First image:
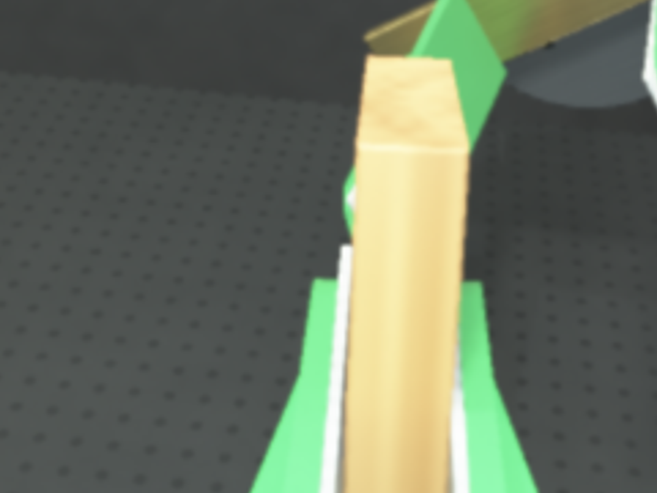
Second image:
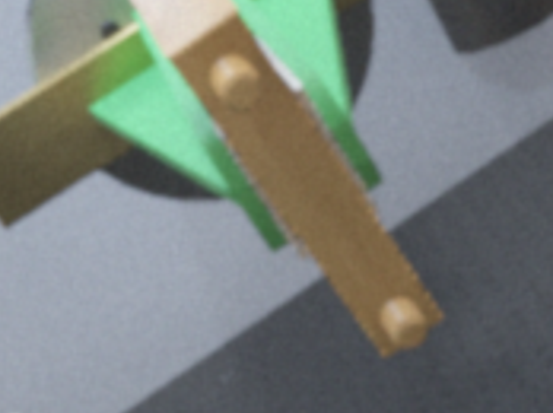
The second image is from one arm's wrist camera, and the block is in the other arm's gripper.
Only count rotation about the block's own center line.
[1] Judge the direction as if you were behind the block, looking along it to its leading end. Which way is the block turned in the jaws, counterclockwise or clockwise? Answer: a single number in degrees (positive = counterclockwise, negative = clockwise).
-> -2
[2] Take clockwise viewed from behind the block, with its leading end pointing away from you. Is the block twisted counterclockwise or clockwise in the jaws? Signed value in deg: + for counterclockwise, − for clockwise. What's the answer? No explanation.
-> -2
